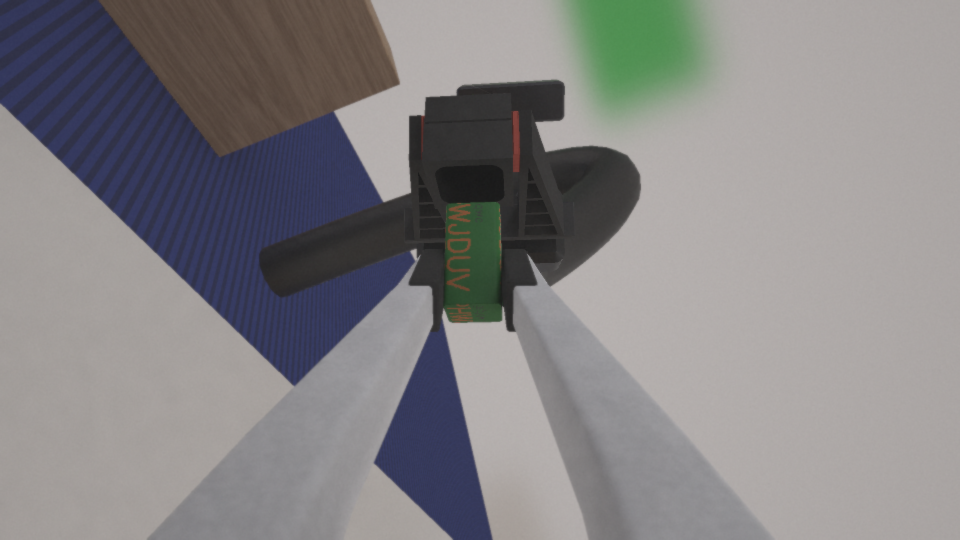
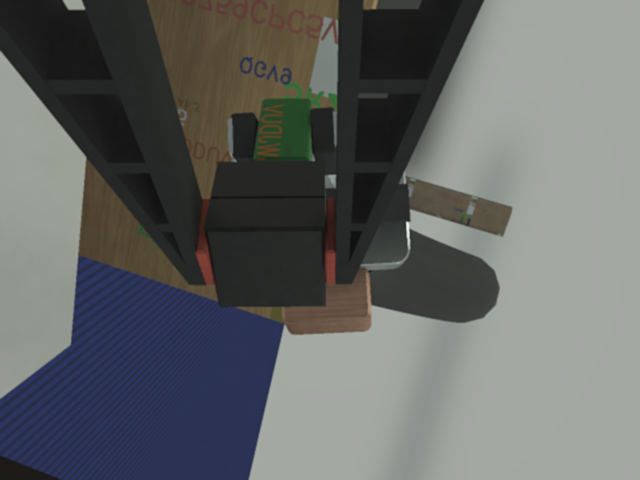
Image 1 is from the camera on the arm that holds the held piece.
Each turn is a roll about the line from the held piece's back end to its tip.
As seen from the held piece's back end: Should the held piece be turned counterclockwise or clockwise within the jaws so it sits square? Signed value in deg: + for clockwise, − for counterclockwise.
4

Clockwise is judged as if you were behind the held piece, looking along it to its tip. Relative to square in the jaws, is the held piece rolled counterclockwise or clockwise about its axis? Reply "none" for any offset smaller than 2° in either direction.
Counterclockwise
